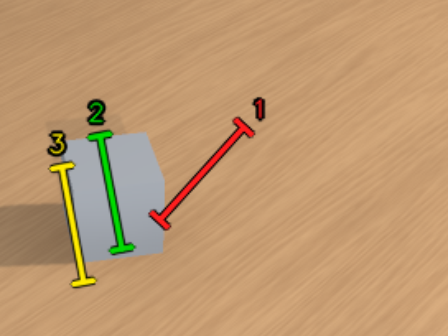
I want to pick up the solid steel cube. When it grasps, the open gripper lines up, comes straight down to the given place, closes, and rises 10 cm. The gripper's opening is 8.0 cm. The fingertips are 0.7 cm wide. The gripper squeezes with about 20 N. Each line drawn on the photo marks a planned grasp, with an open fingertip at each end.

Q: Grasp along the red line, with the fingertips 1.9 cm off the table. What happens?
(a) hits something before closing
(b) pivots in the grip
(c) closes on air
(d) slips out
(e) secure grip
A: a
